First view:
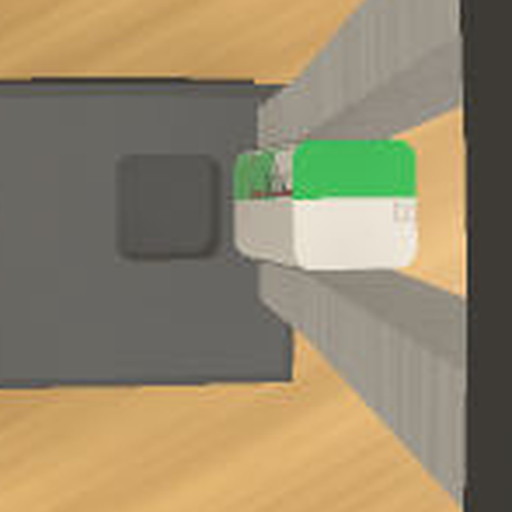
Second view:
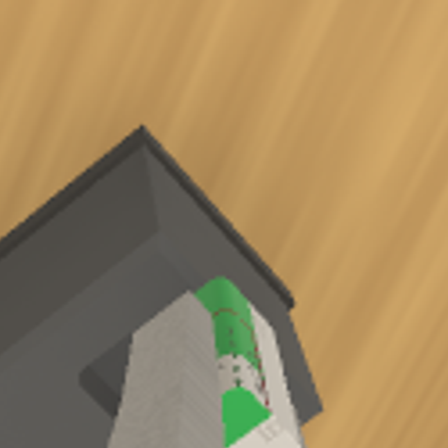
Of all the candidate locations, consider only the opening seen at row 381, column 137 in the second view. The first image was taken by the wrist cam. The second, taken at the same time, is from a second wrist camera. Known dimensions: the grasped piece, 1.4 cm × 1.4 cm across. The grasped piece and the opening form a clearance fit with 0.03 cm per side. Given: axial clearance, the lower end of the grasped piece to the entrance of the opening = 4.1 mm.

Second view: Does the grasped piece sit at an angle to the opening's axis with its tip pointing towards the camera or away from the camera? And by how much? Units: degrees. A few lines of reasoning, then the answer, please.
Tip at (215, 332)
30 mm back along its center line: (228, 429)
If it were straight, that would be at (240, 441)
The difference has a component of 14.3 px towards the camera
At about 6.41 px/mm, that's 14.3 / 6.41 = 2.2 mm
Its tail end leans asin(2.2 / 30) = 4° that way, so its tip points away from the camera
=> away, 4°
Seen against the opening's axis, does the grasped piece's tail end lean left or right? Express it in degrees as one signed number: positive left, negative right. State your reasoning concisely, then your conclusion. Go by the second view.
Tip at (215, 332)
30 mm back along its center line: (228, 429)
If it were straight, that would be at (240, 441)
The difference has a component of 10.6 px left
At about 7.73 px/mm, that's 10.6 / 7.73 = 1.4 mm
Its tail end leans asin(1.4 / 30) = 3° that way, so its tip points right
=> 3
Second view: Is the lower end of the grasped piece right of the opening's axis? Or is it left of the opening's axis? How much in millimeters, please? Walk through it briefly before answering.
Tip at (215, 332), opening at (137, 381)
Gap along the axis ≈ 4.1 mm
Pushed straight in, it lands at (211, 319)
Its miss has a component of 83.9 px right
Scale that way ≈ 6.46 px/mm
Offset = 83.9 / 6.46 = 13.0 mm
=> right, 13.0 mm
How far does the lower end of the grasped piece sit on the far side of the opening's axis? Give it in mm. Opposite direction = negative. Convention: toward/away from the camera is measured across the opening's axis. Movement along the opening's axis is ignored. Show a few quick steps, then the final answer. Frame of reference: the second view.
Tip at (215, 332), opening at (137, 381)
Gap along the axis ≈ 4.1 mm
Pushed straight in, it lands at (211, 319)
Its miss has a component of 47.4 px towards the camera
Scale that way ≈ 5.62 px/mm
Offset = 47.4 / 5.62 = 8.4 mm
=> -8.4
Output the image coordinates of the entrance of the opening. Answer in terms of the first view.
(168, 207)
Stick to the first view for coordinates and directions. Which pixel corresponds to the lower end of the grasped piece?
(284, 203)
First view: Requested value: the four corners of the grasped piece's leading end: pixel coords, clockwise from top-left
(233, 152), (332, 152), (334, 254), (235, 256)
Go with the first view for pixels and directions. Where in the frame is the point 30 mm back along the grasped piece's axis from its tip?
(342, 204)
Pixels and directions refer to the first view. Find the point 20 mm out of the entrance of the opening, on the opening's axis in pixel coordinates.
(189, 222)
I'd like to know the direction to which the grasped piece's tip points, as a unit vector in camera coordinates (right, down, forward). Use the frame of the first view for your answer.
[-0.09, 0.00, 1.00]
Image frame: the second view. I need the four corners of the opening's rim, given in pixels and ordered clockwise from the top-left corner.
(71, 377), (143, 322), (203, 384), (131, 436)
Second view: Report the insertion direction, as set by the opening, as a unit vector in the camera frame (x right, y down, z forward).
[-0.05, -0.42, 0.90]
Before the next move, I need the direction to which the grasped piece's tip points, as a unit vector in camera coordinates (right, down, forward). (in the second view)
[0.01, -0.36, 0.93]
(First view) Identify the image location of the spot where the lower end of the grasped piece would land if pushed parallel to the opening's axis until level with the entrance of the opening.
(278, 201)
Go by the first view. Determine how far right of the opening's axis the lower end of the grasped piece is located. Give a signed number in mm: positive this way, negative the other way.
15.5
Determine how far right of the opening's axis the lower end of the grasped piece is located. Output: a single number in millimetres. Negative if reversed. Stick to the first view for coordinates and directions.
15.5
